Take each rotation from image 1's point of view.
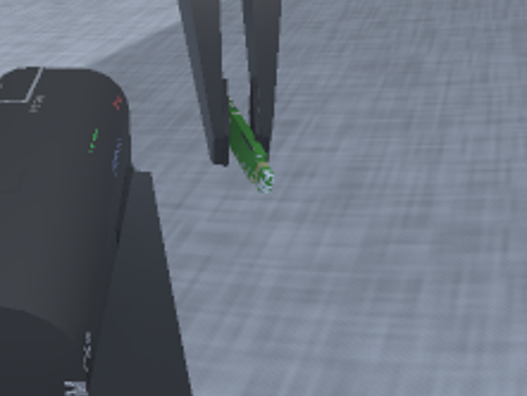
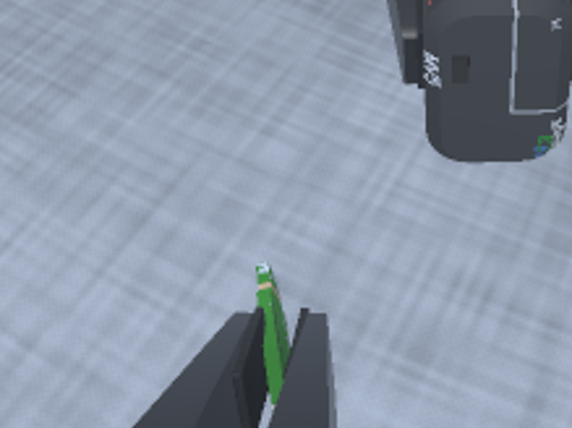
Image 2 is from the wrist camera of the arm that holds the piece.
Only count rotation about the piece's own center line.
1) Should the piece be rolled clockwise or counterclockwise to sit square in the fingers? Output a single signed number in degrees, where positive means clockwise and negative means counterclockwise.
-10

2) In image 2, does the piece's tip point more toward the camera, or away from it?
away
